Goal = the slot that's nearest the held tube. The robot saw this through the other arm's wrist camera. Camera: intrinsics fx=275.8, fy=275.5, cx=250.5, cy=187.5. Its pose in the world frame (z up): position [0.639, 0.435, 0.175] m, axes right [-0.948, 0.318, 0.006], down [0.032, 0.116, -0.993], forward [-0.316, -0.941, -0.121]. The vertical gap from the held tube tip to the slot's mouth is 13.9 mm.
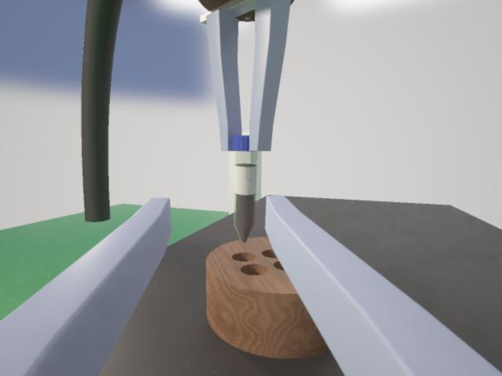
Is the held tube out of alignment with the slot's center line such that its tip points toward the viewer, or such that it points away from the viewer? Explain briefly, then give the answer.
If it were straight, the held tube would be seen about 72° from end-on
It's seen about 65° from end-on
Its tail end leans 72 - 65 = 7° toward the viewer, so its tip points away from the viewer
Final answer: Away
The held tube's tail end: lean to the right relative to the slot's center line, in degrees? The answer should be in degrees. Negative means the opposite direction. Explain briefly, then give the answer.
Tip at [243, 242]
50 mm back along its center line: [245, 188]
If it were straight, that would be at [244, 187]
The difference has a component of 1.2 px to the right
At about 1.15 px/mm, that's 1.2 / 1.15 = 1.0 mm
Its tail end leans asin(1.0 / 50) = 1° that way, so its tip points to the left
Final answer: 1
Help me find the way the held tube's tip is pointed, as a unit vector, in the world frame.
[-0.02, -0.12, -0.99]
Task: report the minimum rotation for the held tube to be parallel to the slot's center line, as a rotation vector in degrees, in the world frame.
[7, -1, 0]
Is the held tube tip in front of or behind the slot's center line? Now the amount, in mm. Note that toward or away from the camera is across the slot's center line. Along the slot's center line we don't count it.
Unclear from this view: probably between 2.0 mm in front and 9.0 mm behind. I'd look again from closer, or from another side.
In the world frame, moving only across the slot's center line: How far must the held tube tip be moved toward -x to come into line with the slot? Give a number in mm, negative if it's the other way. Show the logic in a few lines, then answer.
Move to the right ≈ 0.1 mm, along [-0.96, 0.29, 0.00]
Move away from the viewer ≈ -0.1 mm, along [-0.29, -0.96, 0.00]
x: 0.1 × -0.96 + -0.1 × -0.29 = -0.1 mm
Final answer: 0.1
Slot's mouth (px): [243, 256]
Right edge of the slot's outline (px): [256, 256]
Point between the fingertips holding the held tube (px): [245, 151]
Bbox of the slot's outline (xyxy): [231, 252, 256, 261]
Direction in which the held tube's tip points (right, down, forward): [-0.03, 0.97, 0.24]
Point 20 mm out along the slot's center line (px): [244, 235]
